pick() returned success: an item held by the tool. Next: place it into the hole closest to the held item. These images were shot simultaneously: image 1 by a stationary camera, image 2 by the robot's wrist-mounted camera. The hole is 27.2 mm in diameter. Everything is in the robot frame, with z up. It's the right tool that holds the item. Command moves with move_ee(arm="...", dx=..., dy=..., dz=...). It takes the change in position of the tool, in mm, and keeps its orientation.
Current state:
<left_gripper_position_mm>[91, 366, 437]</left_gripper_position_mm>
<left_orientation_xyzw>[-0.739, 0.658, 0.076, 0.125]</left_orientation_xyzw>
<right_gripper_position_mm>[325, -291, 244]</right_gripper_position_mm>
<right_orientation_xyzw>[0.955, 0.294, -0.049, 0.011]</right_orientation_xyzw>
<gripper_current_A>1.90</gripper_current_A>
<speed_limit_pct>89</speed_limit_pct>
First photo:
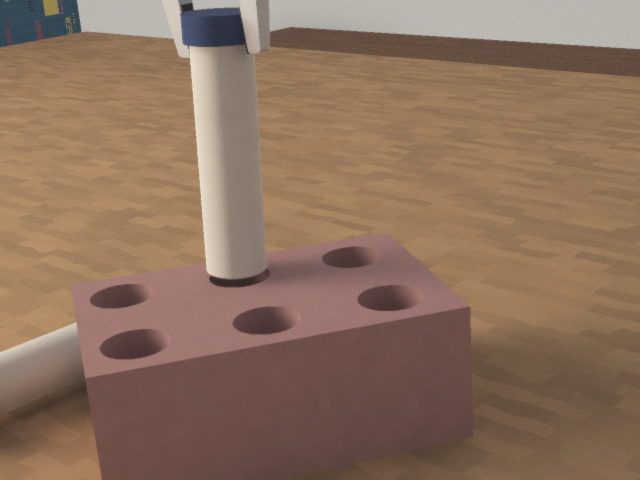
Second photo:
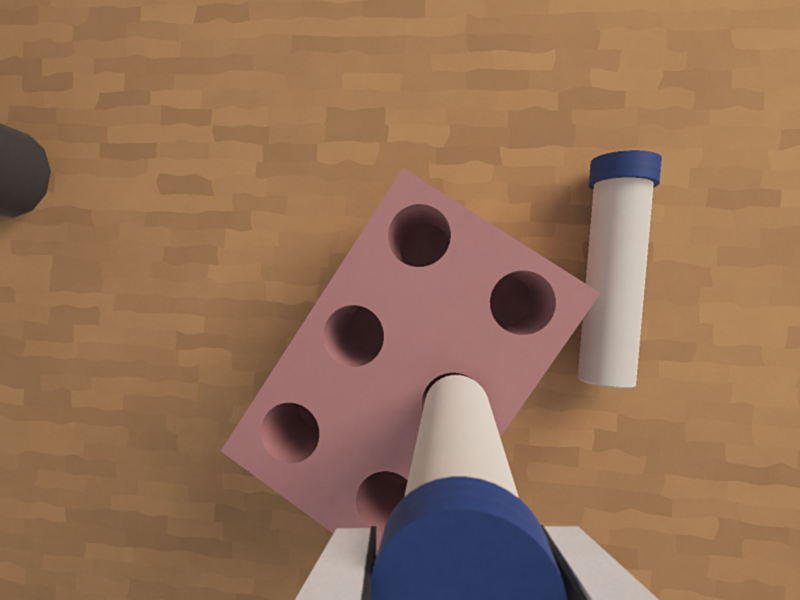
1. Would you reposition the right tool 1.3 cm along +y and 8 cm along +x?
move_ee(arm="right", dx=80, dy=13, dz=0)

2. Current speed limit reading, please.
89%
